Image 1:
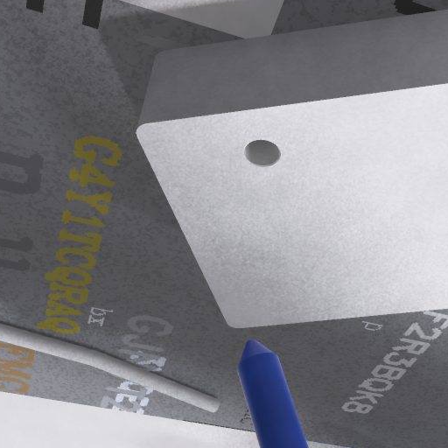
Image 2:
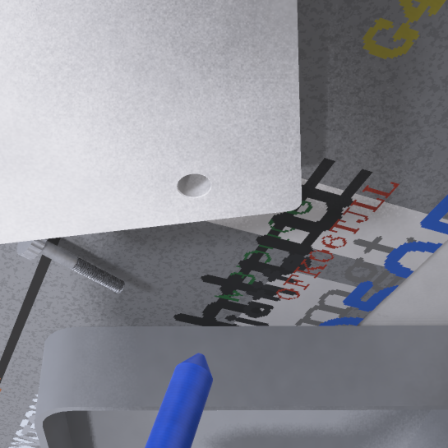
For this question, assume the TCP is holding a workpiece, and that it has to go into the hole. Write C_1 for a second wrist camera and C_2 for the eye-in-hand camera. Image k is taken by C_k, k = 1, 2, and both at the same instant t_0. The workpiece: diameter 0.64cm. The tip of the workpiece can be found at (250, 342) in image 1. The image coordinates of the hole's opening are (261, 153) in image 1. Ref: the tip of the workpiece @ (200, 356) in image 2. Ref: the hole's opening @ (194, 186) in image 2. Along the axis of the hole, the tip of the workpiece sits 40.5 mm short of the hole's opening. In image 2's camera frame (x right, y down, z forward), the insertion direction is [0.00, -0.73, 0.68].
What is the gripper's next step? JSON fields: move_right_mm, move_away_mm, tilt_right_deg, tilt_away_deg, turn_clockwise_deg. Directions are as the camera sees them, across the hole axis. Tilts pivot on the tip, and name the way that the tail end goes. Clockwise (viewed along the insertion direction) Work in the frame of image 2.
{"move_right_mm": 0.4, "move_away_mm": 1.0, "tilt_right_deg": 19, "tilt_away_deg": 5, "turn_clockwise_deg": 0}
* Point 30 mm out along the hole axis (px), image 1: (251, 282)
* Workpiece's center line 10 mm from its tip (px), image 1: (269, 401)
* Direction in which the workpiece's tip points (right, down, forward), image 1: [-0.33, -0.74, 0.59]
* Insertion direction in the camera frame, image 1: [0.00, -0.73, 0.68]
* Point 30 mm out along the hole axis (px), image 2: (200, 306)
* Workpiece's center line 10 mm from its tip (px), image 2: (182, 407)
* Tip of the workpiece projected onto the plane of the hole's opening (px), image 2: (192, 183)
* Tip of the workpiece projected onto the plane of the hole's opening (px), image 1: (264, 157)
